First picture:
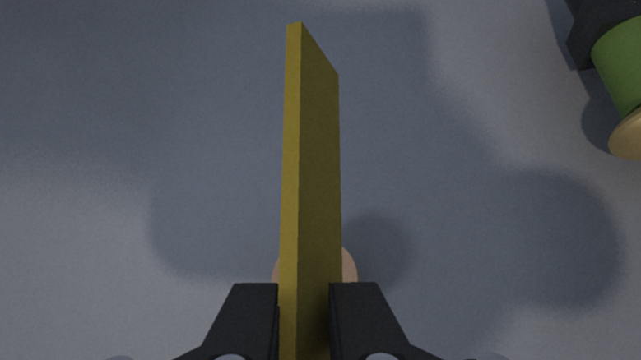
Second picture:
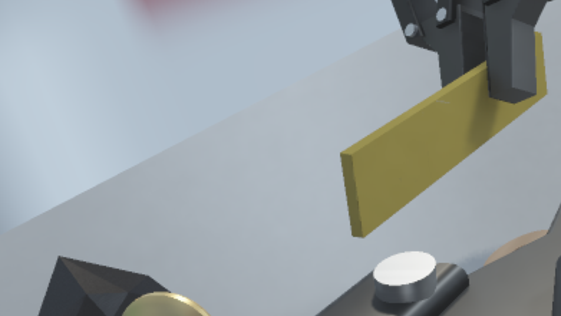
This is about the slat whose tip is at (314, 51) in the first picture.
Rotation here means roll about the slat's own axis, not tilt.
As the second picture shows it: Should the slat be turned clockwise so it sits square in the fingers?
No

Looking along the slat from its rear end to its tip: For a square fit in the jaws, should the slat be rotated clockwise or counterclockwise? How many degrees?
Clockwise, 24°

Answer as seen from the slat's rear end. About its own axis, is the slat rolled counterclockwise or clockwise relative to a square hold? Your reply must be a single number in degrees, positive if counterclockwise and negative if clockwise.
24

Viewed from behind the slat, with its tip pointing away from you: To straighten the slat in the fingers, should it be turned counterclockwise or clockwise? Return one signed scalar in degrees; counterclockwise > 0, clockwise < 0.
-24
